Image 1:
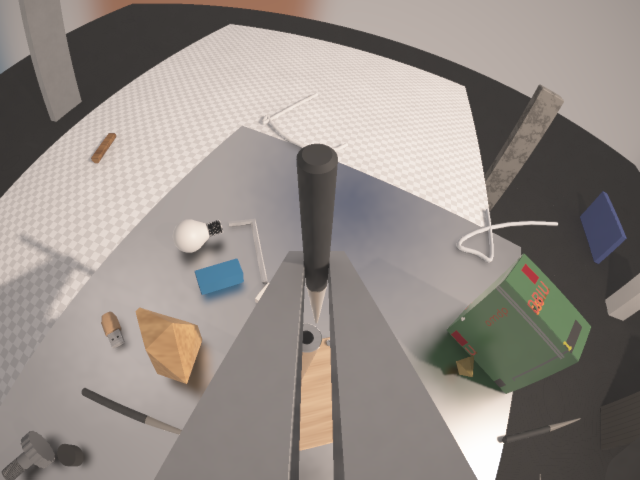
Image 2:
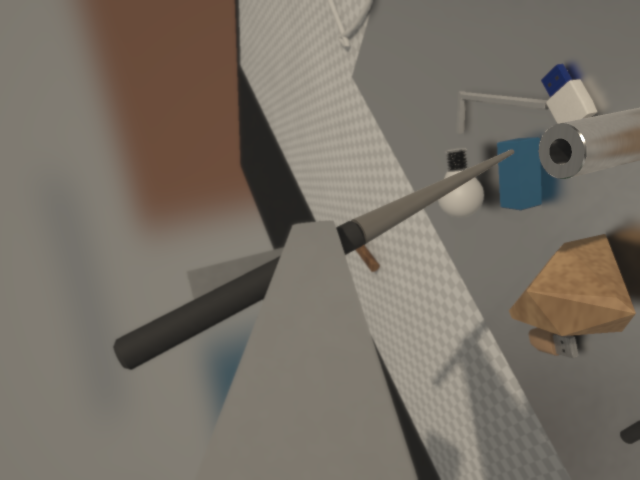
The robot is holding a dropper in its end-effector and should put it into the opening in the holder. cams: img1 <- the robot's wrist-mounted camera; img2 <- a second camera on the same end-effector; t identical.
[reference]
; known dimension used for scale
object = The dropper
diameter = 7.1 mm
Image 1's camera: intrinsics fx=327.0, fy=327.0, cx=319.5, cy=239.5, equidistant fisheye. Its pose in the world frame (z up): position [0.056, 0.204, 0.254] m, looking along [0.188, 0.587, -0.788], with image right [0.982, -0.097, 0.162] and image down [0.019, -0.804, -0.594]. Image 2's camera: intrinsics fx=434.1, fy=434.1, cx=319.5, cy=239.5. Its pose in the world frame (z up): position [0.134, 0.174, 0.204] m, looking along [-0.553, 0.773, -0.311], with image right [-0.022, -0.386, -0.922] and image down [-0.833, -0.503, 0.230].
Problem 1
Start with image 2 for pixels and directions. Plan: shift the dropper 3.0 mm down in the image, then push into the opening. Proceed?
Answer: No. Tilt the dropper's tail end 12° up in the image and 2° away from the camera, pivoting on its tip. Then make that move, and guide it straight in.
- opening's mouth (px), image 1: (306, 337)
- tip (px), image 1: (316, 322)
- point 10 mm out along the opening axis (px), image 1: (309, 330)
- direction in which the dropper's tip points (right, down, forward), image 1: [-0.01, 0.47, 0.88]
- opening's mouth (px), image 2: (560, 151)
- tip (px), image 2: (512, 151)
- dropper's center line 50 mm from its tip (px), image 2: (373, 223)
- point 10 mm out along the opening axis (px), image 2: (535, 157)
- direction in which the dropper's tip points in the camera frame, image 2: [0.84, -0.43, 0.32]
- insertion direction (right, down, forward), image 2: [0.92, -0.23, 0.31]
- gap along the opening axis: 18.0 mm
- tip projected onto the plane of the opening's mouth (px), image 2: (558, 141)
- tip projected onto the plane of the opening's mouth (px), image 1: (311, 334)
